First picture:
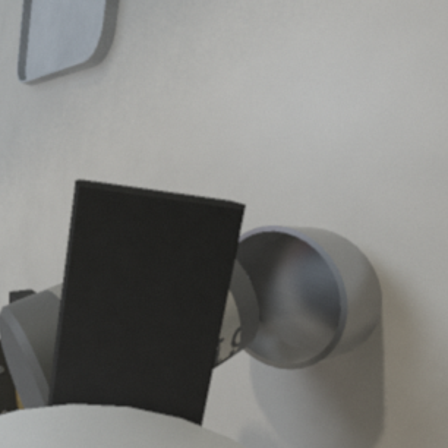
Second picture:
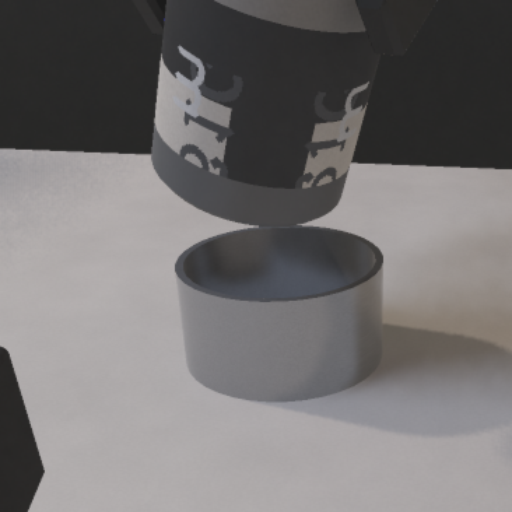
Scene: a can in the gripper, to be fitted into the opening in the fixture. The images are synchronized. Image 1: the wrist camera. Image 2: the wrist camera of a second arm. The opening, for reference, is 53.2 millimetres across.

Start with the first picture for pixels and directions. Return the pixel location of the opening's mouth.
(271, 295)
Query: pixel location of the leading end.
(210, 290)
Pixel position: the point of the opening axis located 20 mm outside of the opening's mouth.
(240, 299)
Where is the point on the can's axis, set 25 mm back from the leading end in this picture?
(160, 315)
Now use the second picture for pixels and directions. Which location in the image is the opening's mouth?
(279, 259)
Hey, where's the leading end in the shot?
(247, 177)
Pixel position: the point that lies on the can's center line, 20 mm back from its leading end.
(261, 102)
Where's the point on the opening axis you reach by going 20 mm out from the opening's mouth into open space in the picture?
(275, 187)
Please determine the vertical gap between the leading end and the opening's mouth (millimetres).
25.2
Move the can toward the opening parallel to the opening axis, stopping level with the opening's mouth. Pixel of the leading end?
(254, 271)
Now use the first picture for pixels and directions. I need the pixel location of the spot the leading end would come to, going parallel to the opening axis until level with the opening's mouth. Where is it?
(249, 286)
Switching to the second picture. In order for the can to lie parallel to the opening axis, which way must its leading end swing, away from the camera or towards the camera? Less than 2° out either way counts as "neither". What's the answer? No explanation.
Towards
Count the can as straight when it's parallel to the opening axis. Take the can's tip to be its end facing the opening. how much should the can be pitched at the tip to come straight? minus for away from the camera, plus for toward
+13°
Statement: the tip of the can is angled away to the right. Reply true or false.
false
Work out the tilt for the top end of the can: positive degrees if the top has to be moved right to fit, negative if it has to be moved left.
-14°
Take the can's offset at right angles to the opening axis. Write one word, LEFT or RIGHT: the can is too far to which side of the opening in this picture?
LEFT
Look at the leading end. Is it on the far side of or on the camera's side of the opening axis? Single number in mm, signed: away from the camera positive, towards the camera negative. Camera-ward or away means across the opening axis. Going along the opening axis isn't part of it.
-7.8
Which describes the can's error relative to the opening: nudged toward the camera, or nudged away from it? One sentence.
It's nudged toward the camera.
